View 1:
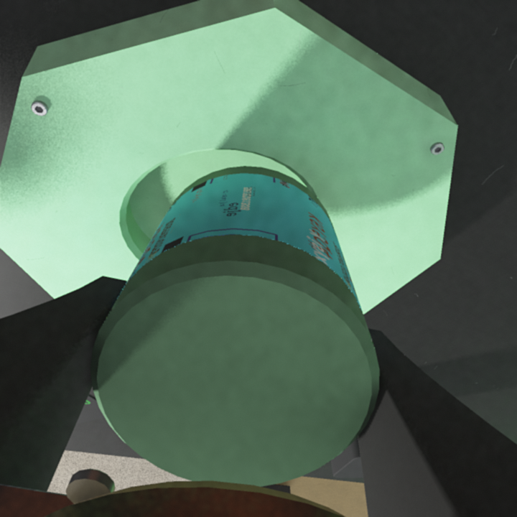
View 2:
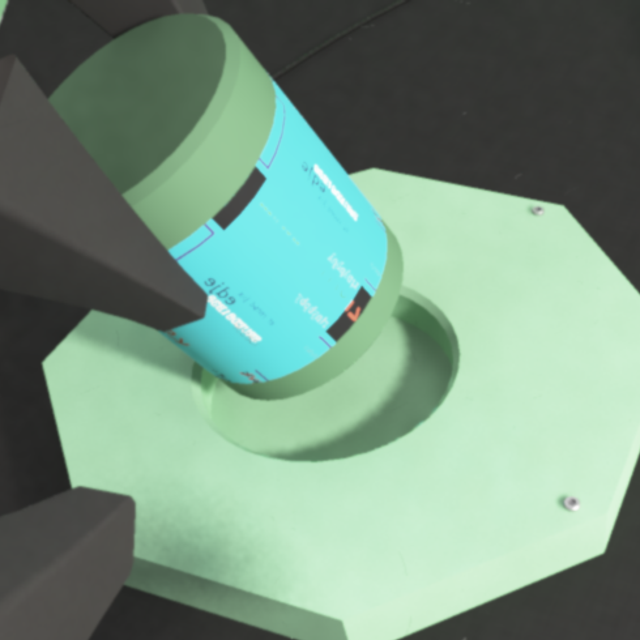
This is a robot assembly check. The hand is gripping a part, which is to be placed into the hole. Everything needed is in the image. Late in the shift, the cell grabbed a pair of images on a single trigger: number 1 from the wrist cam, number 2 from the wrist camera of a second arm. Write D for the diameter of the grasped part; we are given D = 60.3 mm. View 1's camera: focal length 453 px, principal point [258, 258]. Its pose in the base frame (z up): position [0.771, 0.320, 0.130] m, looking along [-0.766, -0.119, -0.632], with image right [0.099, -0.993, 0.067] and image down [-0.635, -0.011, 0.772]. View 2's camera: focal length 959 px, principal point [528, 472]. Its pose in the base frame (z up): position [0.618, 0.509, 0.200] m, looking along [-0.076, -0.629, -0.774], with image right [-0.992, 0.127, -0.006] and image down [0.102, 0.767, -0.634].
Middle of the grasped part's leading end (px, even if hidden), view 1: [247, 250]
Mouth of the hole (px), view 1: [222, 230]
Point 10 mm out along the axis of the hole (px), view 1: [223, 251]
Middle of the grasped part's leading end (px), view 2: [309, 307]
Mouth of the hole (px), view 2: [327, 360]
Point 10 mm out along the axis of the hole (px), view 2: [320, 333]
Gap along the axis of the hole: 12 mm
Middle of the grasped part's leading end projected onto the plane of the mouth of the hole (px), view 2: [317, 340]
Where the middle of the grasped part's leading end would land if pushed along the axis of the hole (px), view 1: [246, 225]
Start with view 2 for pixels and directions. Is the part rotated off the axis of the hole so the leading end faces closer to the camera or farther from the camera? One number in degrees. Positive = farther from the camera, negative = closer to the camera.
3.4
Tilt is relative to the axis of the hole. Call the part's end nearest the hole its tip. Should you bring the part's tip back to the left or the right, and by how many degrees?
The left, 24.8°
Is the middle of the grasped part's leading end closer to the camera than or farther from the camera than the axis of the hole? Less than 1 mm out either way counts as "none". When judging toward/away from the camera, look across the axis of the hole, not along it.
Farther
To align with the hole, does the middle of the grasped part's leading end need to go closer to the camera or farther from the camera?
Closer
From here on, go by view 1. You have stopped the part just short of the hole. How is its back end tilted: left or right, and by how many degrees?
Left, 4.9°
